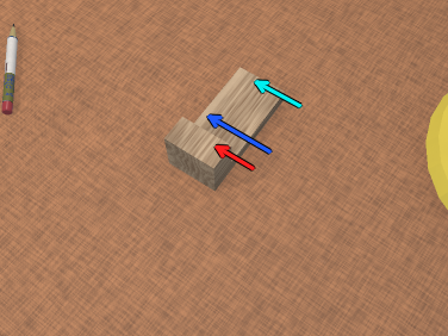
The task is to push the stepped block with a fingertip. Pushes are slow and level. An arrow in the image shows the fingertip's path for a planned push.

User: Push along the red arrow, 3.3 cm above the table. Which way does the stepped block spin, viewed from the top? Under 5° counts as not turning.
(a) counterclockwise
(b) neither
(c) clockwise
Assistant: c

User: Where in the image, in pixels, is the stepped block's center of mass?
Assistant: (218, 134)

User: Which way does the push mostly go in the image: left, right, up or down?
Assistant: left

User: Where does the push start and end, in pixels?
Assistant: From (252, 168) to (217, 147)
